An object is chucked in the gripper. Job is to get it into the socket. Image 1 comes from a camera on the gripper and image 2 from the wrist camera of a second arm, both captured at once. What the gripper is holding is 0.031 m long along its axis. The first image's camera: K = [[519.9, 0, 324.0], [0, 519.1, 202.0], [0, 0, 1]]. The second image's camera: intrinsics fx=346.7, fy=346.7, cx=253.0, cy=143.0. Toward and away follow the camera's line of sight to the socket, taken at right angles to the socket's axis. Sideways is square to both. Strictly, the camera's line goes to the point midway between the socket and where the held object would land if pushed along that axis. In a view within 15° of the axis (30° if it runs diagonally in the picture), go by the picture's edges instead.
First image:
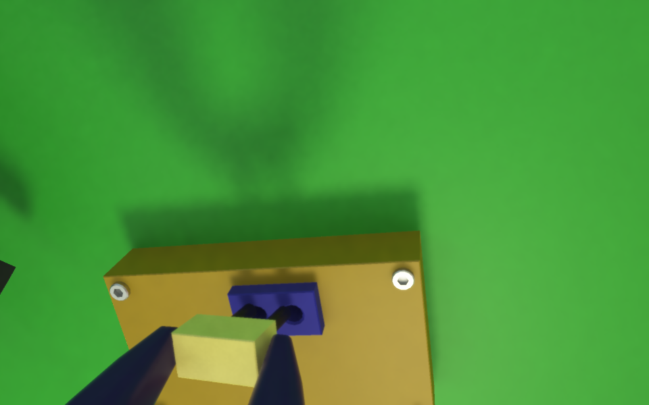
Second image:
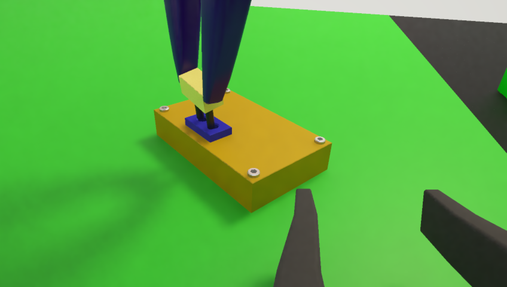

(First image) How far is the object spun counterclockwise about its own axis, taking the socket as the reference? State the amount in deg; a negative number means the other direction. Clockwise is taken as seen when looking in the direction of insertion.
-1
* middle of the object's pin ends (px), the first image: (266, 311)
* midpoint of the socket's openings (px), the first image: (274, 315)
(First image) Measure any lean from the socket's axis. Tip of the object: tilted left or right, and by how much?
Right by 13°
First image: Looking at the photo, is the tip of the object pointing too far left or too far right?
It's pointing too far right.
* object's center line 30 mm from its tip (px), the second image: (200, 82)
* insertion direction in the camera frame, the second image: [-0.04, 0.85, 0.52]
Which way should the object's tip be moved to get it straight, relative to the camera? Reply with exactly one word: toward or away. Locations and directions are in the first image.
toward
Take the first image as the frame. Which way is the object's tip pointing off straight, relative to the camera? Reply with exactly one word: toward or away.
away
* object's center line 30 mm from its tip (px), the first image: (216, 357)
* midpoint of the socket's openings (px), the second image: (207, 122)
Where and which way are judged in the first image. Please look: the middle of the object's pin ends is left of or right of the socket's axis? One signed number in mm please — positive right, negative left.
-3
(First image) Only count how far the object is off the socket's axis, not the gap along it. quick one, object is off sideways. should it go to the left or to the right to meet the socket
to the right
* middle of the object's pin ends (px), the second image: (205, 121)
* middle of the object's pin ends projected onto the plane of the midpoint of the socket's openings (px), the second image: (205, 124)
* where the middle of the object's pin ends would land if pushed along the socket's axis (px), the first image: (268, 308)
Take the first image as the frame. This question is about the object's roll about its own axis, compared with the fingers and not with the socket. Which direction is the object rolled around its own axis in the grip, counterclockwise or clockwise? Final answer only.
counterclockwise
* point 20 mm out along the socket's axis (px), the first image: (256, 356)
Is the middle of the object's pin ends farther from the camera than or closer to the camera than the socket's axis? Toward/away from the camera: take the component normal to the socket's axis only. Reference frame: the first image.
closer
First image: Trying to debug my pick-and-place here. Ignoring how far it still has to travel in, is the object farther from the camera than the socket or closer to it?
Closer
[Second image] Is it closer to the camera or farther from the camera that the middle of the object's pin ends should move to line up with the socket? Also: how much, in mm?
farther, 3 mm
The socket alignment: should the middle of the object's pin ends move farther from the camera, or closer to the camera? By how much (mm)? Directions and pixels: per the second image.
farther, 3 mm
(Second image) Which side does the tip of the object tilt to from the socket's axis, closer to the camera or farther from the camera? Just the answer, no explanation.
farther
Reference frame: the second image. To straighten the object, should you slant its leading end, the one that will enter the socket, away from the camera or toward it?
toward
